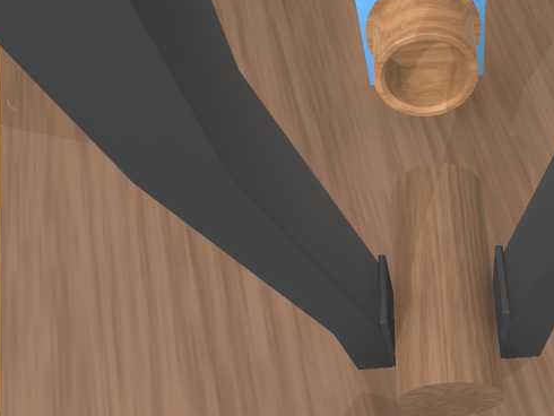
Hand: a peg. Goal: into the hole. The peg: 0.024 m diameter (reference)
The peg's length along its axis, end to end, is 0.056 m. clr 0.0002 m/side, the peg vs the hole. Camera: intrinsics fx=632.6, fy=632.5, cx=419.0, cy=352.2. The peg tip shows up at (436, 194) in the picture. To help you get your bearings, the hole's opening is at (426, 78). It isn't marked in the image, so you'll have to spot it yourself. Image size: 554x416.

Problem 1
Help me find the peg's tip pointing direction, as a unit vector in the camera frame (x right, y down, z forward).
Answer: [-0.04, -0.92, 0.39]
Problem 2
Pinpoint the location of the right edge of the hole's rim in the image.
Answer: (468, 74)
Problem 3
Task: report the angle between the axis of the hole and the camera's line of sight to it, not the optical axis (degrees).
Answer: 43.7
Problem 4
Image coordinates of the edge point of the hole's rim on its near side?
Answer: (423, 43)
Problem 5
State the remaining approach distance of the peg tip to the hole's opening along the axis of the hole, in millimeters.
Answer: 43.2 mm
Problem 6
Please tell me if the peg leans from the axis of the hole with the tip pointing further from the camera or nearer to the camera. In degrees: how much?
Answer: 0.2° further
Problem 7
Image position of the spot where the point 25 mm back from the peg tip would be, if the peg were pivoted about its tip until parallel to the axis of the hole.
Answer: (443, 279)
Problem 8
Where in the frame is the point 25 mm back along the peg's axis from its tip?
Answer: (442, 278)
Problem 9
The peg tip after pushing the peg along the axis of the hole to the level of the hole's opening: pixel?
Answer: (427, 69)
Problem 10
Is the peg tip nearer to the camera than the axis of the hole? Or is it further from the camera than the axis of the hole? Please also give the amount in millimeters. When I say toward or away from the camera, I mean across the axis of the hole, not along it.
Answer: 3.2 mm nearer
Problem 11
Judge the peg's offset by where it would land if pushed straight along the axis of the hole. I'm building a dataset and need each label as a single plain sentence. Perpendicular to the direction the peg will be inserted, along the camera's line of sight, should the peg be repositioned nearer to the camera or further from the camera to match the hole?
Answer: It should be repositioned further from the camera.
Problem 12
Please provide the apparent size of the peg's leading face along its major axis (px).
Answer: 93
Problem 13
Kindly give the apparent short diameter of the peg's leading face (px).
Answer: 57
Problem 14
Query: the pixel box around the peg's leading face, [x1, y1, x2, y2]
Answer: [390, 163, 483, 221]
